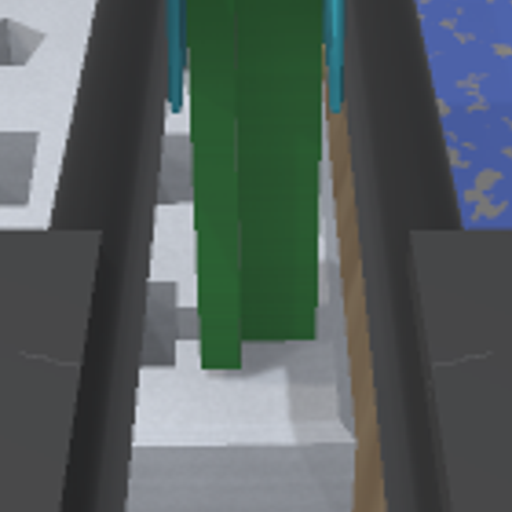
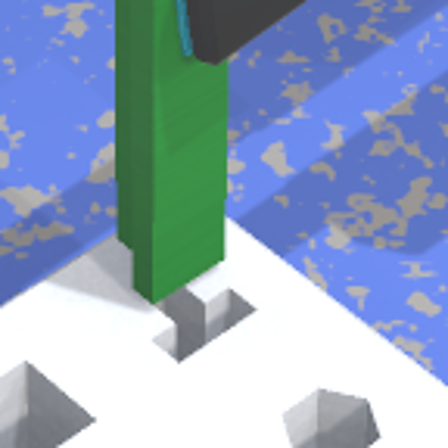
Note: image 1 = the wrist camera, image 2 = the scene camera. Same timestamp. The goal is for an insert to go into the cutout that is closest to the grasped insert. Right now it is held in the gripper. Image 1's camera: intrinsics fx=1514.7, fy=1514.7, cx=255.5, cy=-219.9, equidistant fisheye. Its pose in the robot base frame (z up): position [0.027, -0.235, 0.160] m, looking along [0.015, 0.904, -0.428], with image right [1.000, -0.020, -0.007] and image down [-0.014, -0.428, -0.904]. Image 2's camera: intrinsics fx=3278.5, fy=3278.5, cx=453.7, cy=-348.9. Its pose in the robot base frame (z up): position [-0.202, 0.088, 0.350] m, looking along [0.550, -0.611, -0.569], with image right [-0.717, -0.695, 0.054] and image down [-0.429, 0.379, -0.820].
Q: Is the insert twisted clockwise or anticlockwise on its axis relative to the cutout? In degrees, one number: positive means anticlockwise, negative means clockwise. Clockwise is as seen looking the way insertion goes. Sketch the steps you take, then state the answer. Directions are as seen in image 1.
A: Across its tip, its midline runs from [202, 328] to [315, 327]
Matched to the cutout, that would run from [202, 329] to [315, 327]
So it's rolled about 1° clockwise
Answer: -1
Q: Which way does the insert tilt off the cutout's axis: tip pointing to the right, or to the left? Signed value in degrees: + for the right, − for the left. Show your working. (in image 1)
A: Tip at [259, 328]
30 mm back along its center line: [257, 115]
If it were straight, that would be at [257, 115]
The difference has a component of 0.0 px to the left
At about 10.26 px/mm, that's 0.0 / 10.26 = 0.0 mm
Its top leans asin(0.0 / 30) = 0° that way
Answer: 0
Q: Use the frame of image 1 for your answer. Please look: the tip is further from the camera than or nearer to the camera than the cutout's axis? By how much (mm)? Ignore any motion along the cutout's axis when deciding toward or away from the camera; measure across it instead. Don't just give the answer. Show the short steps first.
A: Image 1: tip at [259, 328], cutout at [188, 323]
Image 2: tip at [158, 256], cutout at [183, 307]
Let g be the gap along the axis, d the offset away from image 1's camera, and s the offset to the right in image 1
s ≈ 7.7 mm
In image 1 it looks -0.9 mm out along the axis: 0.7 g + 0.72 d - 0.02 s = -0.9
In image 2 it looks 6.6 mm out along the axis: 0.69 g - 0.5 d + 0.52 s = 6.6
Solving: g = 1.8 mm, d = -2.8 mm
Answer: Nearer, 2.8 mm
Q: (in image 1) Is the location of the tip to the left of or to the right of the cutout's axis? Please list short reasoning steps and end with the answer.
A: Tip at [259, 328], cutout at [188, 323]
Gap along the axis ≈ 1.7 mm
Pushed straight in, it lands at [259, 339]
Its miss has a component of 69.9 px to the right
Scale that way ≈ 9.05 px/mm
Offset = 69.9 / 9.05 = 7.7 mm
Answer: Right
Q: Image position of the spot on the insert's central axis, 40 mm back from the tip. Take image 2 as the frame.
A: [159, 26]
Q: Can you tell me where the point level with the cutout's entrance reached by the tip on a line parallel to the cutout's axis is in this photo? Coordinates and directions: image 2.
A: [158, 266]
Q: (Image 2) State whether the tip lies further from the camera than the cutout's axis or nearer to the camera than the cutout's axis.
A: Further
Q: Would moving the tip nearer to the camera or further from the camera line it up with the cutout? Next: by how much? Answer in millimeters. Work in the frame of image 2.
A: Nearer, 7.5 mm
